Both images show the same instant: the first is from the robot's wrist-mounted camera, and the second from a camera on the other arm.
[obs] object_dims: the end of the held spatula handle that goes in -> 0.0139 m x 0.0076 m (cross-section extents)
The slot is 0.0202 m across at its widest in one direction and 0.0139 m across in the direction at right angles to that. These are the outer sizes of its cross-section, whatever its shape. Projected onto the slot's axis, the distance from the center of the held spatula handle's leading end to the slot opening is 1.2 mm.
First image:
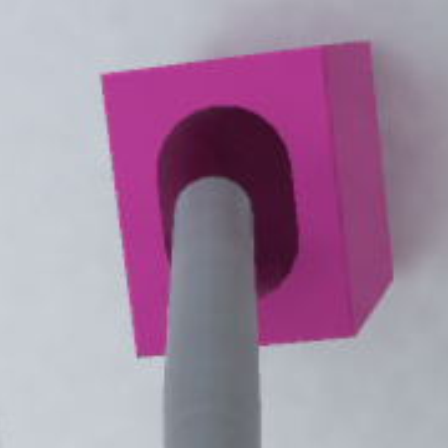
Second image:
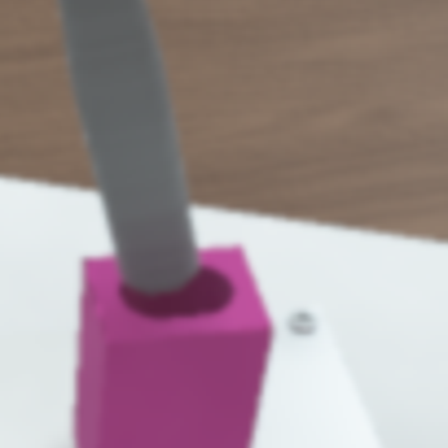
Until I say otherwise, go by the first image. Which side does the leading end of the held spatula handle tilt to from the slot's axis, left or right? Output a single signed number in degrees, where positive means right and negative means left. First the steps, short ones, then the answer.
Leading end at x=213, y=231
30 mm back along its center line: x=213, y=345
If it were straight, that would be at x=154, y=267
The difference has a component of 56.5 px right
At about 11.32 px/mm, that's 56.5 / 11.32 = 5.0 mm
Its tail end leans asin(5.0 / 30) = 10° that way, so its leading end points left
Answer: -10
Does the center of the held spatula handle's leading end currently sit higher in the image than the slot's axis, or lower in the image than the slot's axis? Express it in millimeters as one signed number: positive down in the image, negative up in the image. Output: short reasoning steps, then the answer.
Leading end at x=213, y=231, slot at x=227, y=206
Gap along the axis ≈ 1.2 mm
Pushed straight in, it lands at x=215, y=230
Its miss has a component of 24.0 px down in the image
Scale that way ≈ 9.91 px/mm
Offset = 24.0 / 9.91 = 2.4 mm
Answer: 2.4
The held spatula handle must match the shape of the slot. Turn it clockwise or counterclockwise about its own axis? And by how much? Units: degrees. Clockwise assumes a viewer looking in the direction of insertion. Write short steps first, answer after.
Across its leading end, its midline runs from x=191, y=231 to x=236, y=230
Matched to the slot, that would run from x=191, y=234 to x=236, y=228
So it's rolled about 7° clockwise
Answer: counterclockwise, 7°
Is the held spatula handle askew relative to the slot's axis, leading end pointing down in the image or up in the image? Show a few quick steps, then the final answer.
Leading end at x=213, y=231
30 mm back along its center line: x=213, y=345
If it were straight, that would be at x=154, y=267
The difference has a component of 78.7 px down in the image
At about 11.45 px/mm, that's 78.7 / 11.45 = 6.9 mm
Its tail end leans asin(6.9 / 30) = 13° that way, so its leading end points up in the image
Answer: up
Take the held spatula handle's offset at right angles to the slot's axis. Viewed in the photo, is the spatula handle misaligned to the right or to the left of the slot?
Left
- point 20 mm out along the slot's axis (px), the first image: x=191, y=226
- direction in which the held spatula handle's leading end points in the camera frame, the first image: [0.03, -0.45, 0.89]
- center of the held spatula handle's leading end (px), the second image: x=162, y=281
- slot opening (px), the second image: x=176, y=290
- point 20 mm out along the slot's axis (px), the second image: x=187, y=199
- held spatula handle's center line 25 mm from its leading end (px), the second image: x=141, y=185
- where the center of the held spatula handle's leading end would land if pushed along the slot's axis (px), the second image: x=162, y=286
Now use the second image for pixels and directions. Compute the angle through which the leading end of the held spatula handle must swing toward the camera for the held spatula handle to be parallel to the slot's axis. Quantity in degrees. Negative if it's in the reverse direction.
12
